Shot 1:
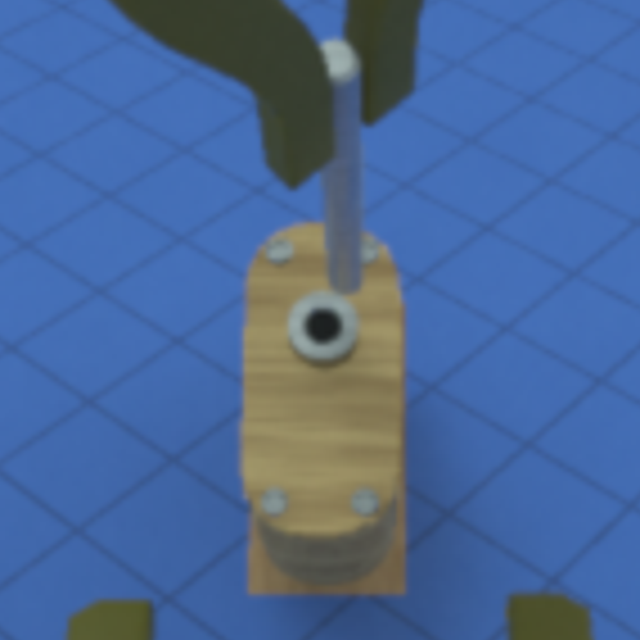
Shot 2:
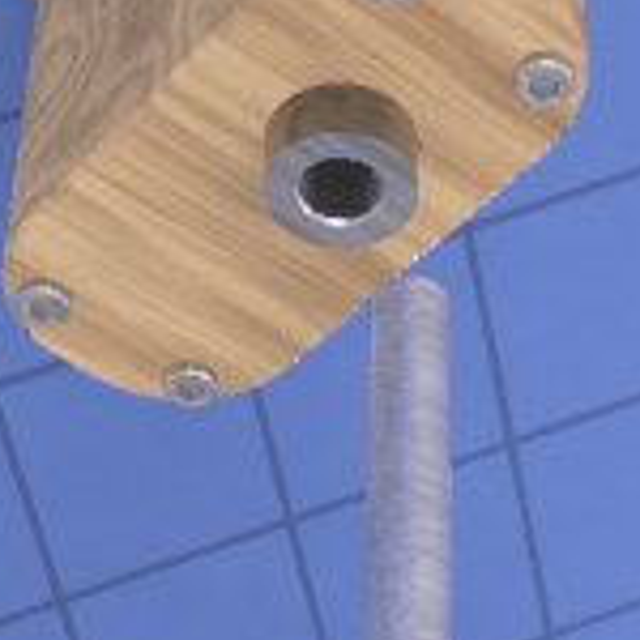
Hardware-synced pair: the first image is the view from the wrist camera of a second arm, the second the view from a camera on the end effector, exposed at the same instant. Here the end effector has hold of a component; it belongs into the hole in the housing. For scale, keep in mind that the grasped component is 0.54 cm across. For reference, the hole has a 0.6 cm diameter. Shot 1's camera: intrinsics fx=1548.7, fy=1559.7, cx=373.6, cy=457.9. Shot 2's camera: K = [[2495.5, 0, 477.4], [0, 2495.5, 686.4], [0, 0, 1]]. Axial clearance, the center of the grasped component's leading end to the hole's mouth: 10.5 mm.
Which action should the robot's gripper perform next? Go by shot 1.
Move the component 4 mm left and 3 mm closer to the camera. Then guide it straight in.
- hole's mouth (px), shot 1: [323, 325]
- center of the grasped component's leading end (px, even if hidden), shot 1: [345, 280]
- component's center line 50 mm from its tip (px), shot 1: [339, 128]
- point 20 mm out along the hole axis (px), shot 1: [319, 278]
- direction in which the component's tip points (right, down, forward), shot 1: [0.00, 0.25, 0.97]
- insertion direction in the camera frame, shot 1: [0.00, 0.25, 0.97]
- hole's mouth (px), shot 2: [340, 192]
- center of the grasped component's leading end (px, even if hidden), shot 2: [410, 296]
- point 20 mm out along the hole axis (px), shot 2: [335, 401]
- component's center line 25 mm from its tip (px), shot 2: [409, 583]
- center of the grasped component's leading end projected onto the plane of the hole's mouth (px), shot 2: [410, 190]
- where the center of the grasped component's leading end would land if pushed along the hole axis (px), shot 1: [346, 304]
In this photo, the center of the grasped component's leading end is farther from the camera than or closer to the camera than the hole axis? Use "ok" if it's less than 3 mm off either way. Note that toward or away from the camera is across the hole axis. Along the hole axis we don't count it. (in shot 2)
ok
